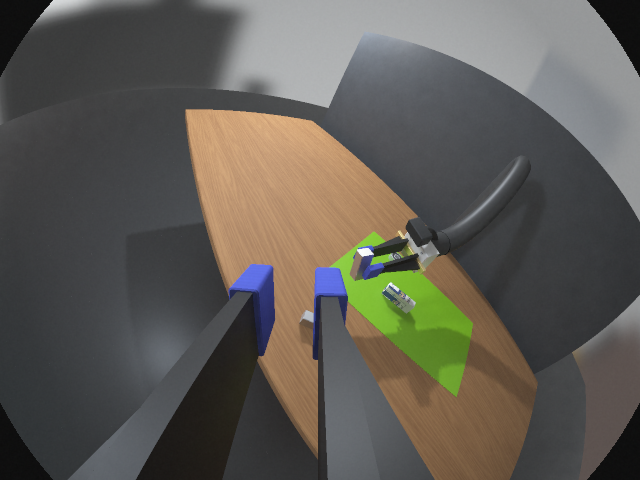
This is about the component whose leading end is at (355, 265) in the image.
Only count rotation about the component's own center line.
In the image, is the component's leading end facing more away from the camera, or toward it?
Toward

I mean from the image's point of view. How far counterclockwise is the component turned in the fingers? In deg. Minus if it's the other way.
+16
